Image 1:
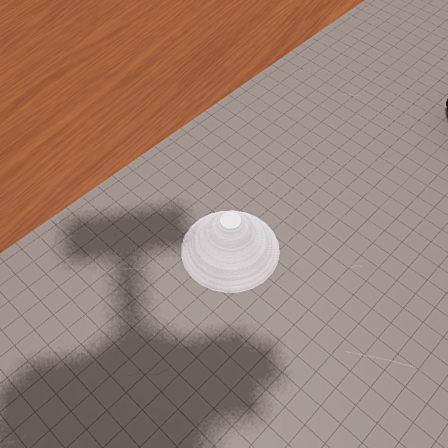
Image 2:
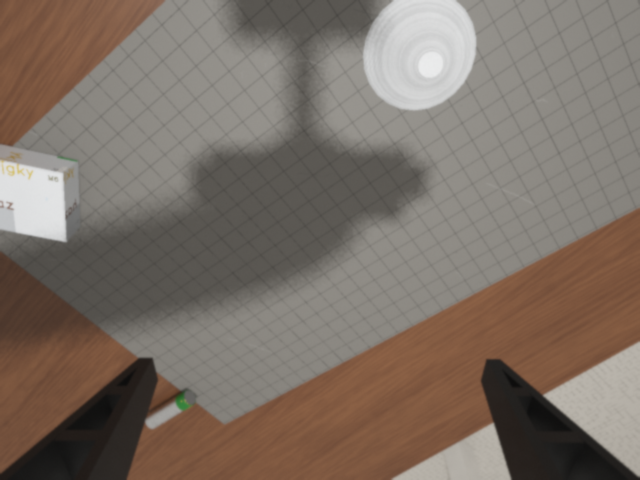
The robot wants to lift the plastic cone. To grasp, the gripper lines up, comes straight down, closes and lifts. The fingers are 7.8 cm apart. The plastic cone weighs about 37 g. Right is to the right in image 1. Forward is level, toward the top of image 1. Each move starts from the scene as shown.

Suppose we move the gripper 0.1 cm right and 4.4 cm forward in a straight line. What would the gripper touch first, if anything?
Nothing

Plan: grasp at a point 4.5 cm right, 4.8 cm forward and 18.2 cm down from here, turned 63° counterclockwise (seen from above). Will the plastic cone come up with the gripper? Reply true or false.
false

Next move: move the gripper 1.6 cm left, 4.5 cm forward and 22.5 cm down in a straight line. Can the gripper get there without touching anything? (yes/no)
no
